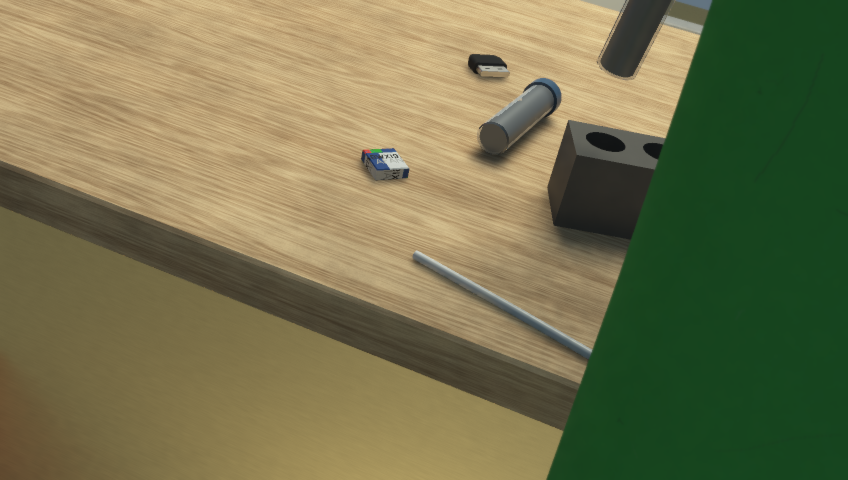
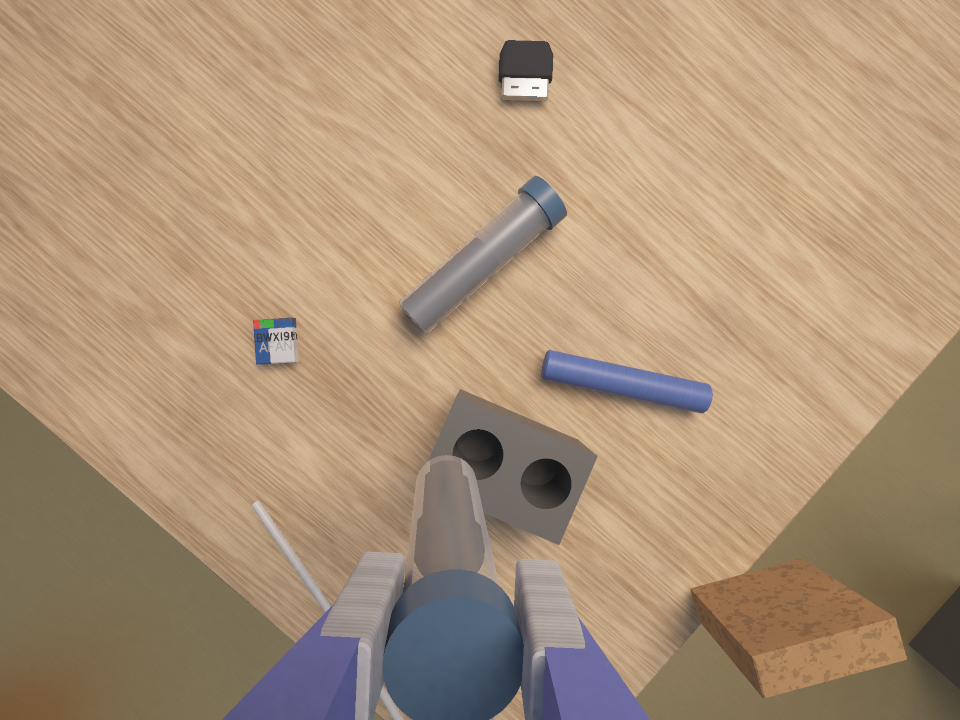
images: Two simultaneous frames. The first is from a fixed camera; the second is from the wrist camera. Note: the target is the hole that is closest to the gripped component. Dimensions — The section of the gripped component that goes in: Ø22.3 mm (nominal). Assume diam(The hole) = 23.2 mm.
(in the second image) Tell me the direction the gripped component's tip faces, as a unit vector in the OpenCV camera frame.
[-0.07, -0.12, 0.99]

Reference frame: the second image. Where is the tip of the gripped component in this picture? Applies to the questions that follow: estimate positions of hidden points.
(446, 483)

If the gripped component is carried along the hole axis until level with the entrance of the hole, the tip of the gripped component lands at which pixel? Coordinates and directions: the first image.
(590, 143)

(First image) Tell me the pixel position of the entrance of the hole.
(605, 141)

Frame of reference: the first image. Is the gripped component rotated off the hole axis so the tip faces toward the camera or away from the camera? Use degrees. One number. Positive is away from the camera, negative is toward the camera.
1.9

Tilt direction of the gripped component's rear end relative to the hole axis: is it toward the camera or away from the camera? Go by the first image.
Toward

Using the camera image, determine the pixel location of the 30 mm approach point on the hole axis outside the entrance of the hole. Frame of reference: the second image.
(477, 469)

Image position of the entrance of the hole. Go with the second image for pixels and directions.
(478, 454)

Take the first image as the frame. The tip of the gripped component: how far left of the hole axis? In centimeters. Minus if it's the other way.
0.76

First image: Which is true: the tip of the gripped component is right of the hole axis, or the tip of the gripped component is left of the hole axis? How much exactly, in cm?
Left, 0.76 cm

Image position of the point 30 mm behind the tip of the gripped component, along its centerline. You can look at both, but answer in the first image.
(641, 18)

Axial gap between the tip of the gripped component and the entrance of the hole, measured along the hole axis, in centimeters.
4.44 cm

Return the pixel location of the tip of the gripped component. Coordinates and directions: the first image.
(615, 70)

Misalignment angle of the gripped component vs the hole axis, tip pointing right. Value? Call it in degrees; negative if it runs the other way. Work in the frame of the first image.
-7.6

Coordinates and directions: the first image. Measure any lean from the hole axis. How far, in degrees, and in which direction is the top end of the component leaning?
7.6° to the right

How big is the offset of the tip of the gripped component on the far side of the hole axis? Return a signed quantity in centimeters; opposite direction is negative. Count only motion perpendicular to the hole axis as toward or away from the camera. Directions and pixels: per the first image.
-0.90

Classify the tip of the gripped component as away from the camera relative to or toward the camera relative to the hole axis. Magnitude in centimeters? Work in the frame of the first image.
Toward, 0.90 cm

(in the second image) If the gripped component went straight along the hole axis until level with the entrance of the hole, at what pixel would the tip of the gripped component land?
(452, 459)

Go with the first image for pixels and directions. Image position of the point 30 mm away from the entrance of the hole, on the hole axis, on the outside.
(622, 93)

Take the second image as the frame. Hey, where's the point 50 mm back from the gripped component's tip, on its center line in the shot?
(449, 548)

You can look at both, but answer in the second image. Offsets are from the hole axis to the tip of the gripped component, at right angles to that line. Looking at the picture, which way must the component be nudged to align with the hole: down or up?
Up

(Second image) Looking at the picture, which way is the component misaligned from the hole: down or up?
Down
